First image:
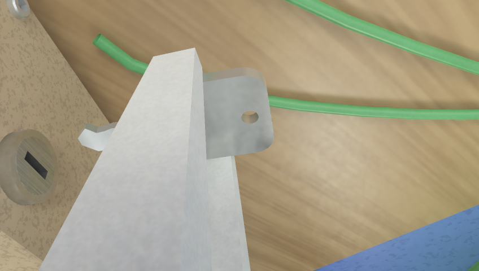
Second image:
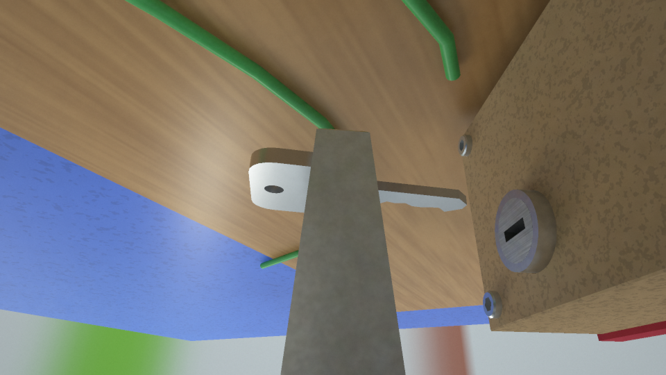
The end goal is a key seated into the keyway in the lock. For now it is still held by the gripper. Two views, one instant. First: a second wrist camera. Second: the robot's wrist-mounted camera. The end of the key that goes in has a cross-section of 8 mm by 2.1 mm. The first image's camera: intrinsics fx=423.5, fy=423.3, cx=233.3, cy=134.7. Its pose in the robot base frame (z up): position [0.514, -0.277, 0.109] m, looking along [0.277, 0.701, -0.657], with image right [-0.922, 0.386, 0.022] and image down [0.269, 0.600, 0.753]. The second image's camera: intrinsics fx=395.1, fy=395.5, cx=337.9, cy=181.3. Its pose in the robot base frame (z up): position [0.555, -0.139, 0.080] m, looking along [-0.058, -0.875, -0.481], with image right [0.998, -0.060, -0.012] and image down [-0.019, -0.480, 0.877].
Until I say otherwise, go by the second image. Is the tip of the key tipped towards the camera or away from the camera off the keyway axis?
Away
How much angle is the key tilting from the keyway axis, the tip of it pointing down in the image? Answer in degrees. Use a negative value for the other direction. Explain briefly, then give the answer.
Tip at (464, 202)
30 mm back along its center line: (329, 188)
If it were straight, that would be at (328, 195)
The difference has a component of 6.6 px up in the image
At about 4.7 px/mm, that's 6.6 / 4.7 = 1.4 mm
Its rear end leans asin(1.4 / 30) = 3° that way, so its tip points down in the image
=> 3
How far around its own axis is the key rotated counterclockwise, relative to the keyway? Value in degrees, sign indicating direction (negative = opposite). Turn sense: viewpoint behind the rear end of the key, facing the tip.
-4
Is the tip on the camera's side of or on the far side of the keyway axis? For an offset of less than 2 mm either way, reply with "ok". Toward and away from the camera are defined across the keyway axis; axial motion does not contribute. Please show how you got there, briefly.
The second image: tip at (464, 202), keyway at (514, 230)
The first image: tip at (80, 138), keyway at (36, 165)
Let g be the gap along the axis, d the offset away from the second image's camera, and s the offset downward in the second image
s ≈ -5.4 mm
In the second image it looks 10.1 mm out along the axis: 0.88 g + 0.48 d + 0.02 s = 10.1
In the first image it looks -4.5 mm across the axis (down is positive): -0.92 d + 0.38 s = -4.5
Solving: g = 10.1 mm, d = 2.7 mm
=> Far side
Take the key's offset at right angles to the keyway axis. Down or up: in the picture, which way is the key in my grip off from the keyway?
up
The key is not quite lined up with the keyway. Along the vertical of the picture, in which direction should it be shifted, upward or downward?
Downward
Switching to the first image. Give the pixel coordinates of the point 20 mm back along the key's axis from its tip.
(160, 126)
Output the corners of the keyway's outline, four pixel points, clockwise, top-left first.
(27, 150), (47, 171), (44, 179), (24, 159)
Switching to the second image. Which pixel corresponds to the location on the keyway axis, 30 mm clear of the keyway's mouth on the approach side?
(376, 223)
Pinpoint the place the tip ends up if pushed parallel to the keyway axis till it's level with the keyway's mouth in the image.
(508, 205)
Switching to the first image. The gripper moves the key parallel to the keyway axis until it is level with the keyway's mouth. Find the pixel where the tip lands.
(43, 145)
